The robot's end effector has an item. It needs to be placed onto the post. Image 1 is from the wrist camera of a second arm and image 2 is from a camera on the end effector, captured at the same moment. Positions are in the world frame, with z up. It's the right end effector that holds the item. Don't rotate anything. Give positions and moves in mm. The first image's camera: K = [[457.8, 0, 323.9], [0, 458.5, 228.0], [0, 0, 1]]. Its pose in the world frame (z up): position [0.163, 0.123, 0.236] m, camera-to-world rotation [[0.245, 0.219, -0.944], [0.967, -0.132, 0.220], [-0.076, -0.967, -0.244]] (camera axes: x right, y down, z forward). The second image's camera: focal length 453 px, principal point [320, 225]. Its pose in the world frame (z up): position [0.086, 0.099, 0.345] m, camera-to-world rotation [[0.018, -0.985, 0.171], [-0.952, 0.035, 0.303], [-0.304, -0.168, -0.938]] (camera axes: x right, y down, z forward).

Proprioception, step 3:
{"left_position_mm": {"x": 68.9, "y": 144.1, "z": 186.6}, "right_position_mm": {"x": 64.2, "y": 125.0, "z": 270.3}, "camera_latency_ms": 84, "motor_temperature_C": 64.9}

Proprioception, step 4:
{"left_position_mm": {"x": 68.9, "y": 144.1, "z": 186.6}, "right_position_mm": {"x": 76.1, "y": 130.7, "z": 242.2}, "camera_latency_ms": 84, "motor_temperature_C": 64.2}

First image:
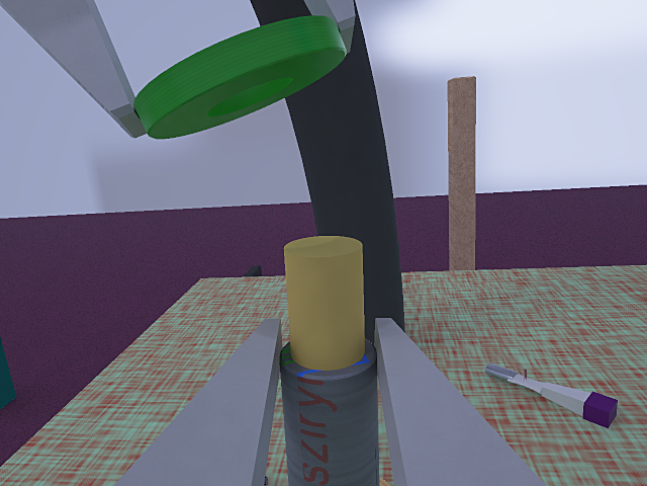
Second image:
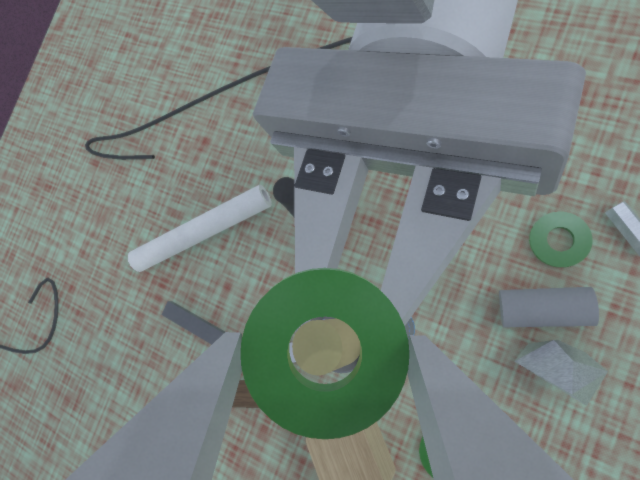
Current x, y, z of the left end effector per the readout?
{"x": 68.9, "y": 144.1, "z": 186.6}
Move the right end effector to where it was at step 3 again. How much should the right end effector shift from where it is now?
{"x": -11.9, "y": -5.7, "z": 28.1}
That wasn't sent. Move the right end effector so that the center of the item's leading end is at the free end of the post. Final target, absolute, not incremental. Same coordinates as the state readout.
{"x": 73.2, "y": 142.7, "z": 211.7}
